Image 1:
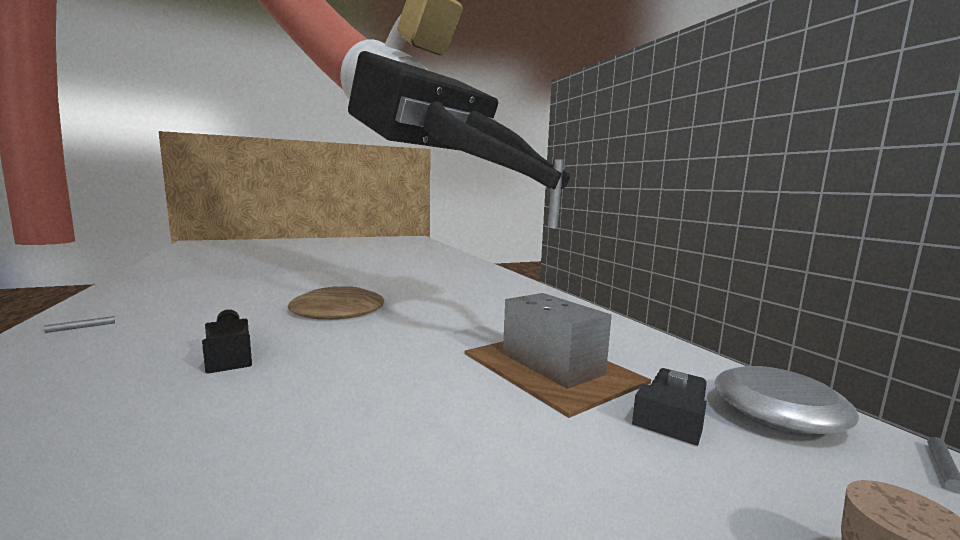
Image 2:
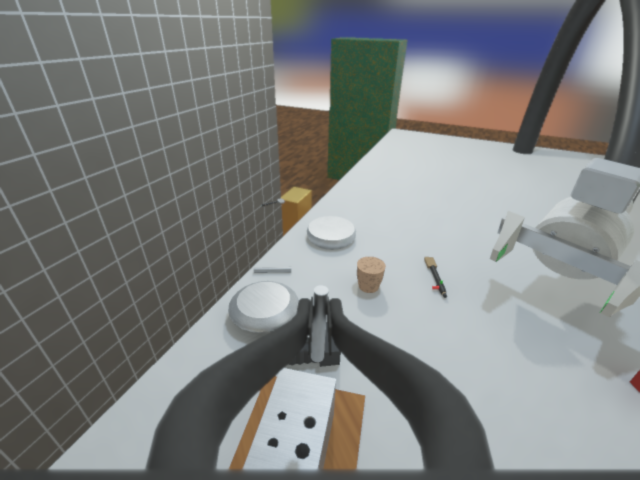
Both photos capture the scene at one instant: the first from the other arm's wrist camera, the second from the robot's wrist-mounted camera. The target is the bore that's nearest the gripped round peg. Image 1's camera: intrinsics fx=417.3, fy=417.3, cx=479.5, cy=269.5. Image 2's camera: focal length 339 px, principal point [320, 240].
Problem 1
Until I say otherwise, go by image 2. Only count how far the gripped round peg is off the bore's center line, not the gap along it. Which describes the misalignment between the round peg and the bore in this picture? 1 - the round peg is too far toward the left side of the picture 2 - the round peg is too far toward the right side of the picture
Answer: 2
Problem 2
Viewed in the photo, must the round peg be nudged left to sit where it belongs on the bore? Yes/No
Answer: Yes
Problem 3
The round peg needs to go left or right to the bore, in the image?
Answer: Left
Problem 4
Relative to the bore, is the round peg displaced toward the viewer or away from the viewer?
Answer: Away from the viewer
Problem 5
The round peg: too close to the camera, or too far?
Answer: Too far
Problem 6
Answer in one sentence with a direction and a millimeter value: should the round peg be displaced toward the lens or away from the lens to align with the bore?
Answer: It should be displaced 2 mm toward the lens.
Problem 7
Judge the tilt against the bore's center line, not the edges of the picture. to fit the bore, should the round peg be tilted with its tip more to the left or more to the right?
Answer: right
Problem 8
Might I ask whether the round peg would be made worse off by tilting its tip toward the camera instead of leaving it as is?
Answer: Yes
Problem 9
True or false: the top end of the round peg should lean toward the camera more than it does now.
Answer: True
